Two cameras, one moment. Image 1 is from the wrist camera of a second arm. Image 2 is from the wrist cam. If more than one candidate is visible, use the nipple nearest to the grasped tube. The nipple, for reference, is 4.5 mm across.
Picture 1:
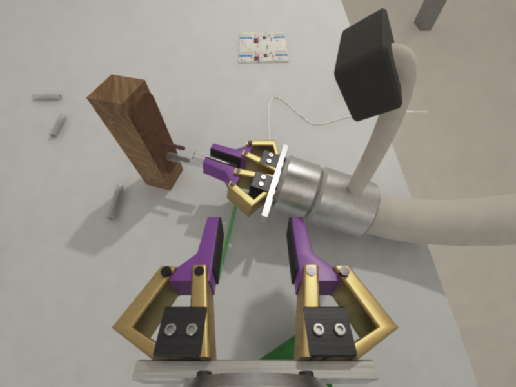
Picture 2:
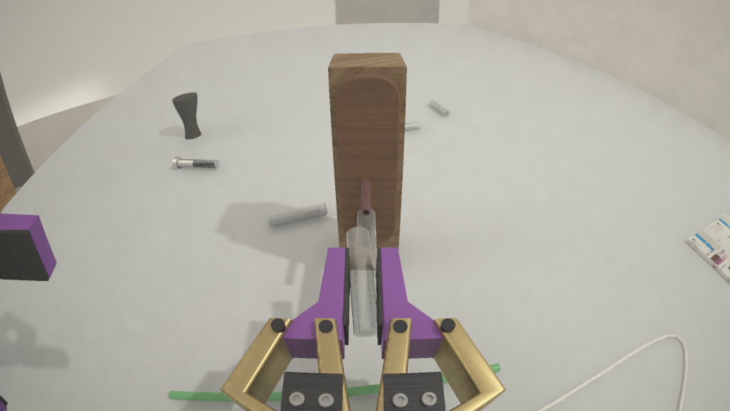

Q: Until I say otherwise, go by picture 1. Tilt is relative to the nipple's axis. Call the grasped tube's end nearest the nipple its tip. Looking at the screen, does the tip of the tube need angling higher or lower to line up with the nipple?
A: Lower
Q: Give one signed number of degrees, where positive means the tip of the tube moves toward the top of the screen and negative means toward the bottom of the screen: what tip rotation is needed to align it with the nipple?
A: -7
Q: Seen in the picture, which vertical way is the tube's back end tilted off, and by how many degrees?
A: Down, 7°
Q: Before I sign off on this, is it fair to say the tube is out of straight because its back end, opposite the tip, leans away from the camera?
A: Yes
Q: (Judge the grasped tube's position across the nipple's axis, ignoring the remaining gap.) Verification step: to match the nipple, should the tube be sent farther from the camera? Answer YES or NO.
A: YES
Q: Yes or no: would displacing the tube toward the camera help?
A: No
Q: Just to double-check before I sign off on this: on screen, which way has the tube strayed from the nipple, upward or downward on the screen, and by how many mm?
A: Downward, 4 mm
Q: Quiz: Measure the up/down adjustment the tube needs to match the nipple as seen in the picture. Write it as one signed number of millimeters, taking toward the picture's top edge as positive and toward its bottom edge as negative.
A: +4 mm
